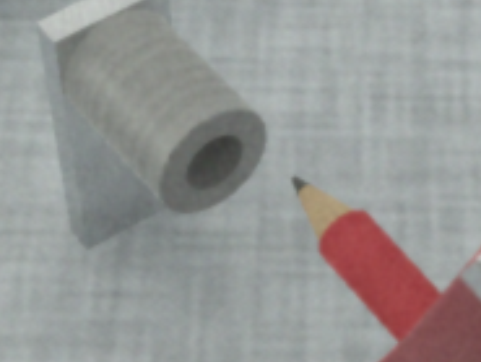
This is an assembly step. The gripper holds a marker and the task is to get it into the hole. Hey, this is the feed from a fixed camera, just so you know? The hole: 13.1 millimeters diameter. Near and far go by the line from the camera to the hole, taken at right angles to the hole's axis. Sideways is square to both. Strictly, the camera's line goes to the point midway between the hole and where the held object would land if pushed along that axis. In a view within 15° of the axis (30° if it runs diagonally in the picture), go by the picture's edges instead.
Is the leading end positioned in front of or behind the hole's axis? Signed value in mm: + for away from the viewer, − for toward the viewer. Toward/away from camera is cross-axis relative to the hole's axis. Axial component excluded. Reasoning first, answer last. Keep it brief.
Leading end at (293,178), hole at (214,162)
Gap along the axis ≈ 14.9 mm
Pushed straight in, it lands at (247,131)
Its miss has a component of 0.0 px toward the viewer
Scale that way ≈ 3.04 px/mm
Offset = 0.0 / 3.04 = 0.0 mm
Answer: 0.0
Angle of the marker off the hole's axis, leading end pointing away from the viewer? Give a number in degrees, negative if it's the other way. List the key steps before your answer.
Leading end at (293,178)
30 mm back along its center line: (385,279)
If it were straight, that would be at (392,278)
The difference has a component of 3.5 px toward the viewer
At about 2.73 px/mm, that's 3.5 / 2.73 = 1.3 mm
Its tail end leans asin(1.3 / 30) = 2° that way, so its leading end points away from the viewer
Answer: +2
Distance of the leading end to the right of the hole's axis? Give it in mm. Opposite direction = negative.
+8.6
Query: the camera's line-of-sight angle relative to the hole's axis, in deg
55
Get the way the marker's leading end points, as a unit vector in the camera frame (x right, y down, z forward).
[-0.58, -0.64, 0.51]
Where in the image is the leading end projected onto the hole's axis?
(260,210)
